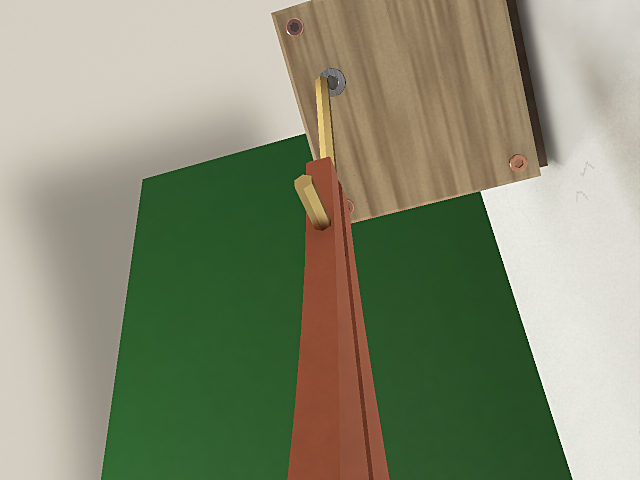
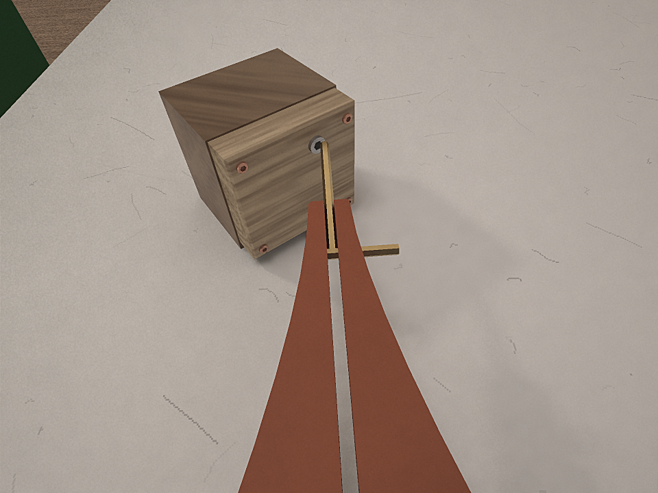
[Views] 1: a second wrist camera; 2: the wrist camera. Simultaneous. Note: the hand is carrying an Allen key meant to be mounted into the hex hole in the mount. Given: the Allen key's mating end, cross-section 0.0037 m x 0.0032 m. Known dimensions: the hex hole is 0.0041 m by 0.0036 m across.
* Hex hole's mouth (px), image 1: (331, 82)
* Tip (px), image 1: (321, 81)
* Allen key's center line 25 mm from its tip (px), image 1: (326, 142)
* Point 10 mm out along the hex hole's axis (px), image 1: (327, 84)
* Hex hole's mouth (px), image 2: (318, 145)
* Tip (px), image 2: (324, 144)
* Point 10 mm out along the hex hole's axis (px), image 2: (332, 157)
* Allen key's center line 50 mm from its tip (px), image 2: (331, 232)
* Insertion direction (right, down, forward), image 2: [-0.59, -0.60, 0.54]
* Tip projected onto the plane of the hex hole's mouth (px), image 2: (320, 140)
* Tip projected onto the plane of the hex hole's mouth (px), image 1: (323, 80)
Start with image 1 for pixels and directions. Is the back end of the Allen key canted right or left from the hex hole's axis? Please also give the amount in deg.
Right, 8 degrees
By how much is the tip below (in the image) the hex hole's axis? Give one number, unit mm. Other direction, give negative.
-0.5
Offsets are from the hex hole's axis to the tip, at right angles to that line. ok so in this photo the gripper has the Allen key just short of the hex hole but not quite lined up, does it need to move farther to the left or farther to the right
farther to the right
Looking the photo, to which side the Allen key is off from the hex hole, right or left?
Left
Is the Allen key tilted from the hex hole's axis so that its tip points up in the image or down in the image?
Up
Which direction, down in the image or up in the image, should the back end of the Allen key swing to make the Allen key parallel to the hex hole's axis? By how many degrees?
Up, 32 degrees
